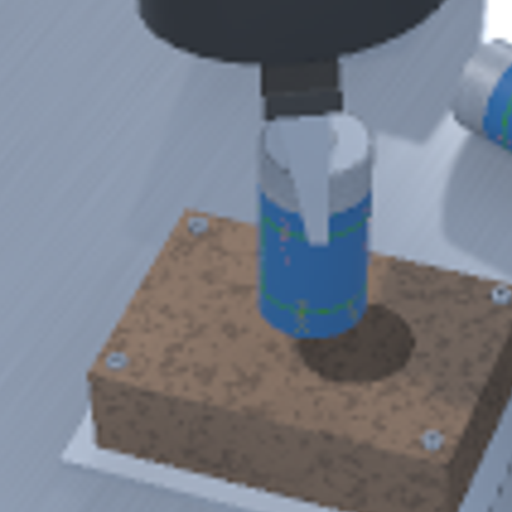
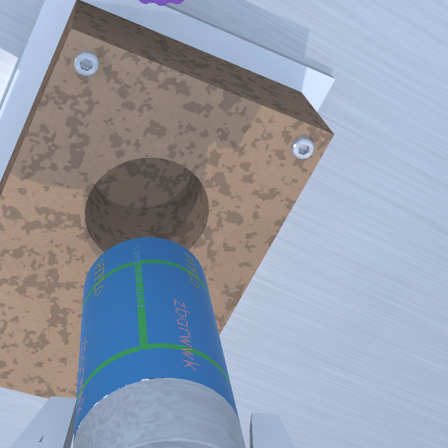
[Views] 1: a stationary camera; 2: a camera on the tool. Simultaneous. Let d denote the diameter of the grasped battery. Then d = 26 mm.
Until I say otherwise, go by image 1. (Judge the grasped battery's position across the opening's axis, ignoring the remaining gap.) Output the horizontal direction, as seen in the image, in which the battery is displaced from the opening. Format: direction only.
left

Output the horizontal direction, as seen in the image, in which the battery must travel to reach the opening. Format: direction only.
right

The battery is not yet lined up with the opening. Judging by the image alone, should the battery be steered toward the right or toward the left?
Toward the right

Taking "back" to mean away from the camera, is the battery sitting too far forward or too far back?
too far back

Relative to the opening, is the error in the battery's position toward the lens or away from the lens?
Away from the lens

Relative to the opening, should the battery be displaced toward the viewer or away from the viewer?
Toward the viewer

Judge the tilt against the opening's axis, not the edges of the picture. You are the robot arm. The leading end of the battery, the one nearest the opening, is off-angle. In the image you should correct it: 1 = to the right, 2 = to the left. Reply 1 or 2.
1

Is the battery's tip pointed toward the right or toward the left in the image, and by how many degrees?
Toward the left, 3°

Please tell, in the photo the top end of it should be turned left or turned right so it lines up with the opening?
left
